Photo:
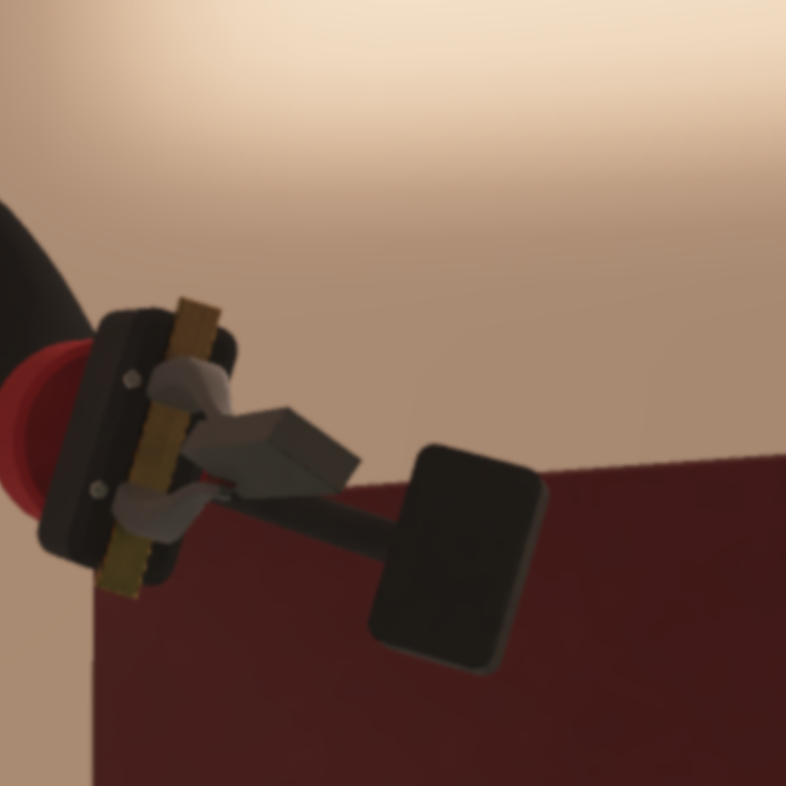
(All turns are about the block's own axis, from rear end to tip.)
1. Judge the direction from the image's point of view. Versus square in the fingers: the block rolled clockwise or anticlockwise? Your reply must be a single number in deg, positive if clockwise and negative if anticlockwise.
19
